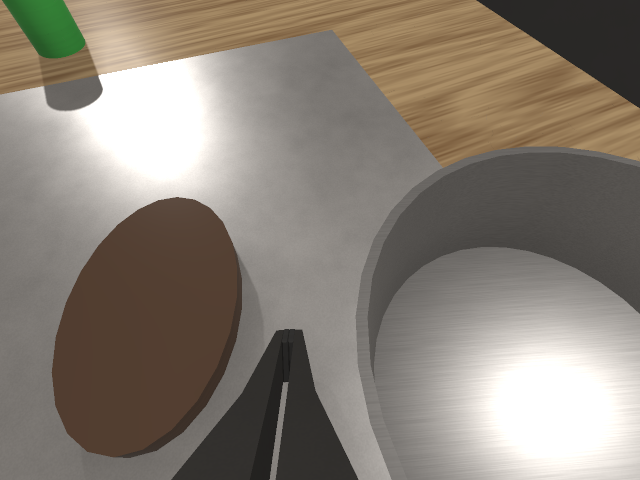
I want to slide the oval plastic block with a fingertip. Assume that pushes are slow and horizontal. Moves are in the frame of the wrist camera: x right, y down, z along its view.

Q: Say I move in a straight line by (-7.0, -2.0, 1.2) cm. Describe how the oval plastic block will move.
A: It slides along with almost no turn.

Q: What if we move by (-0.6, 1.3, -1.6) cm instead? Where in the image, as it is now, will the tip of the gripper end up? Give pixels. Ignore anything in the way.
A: (270, 394)
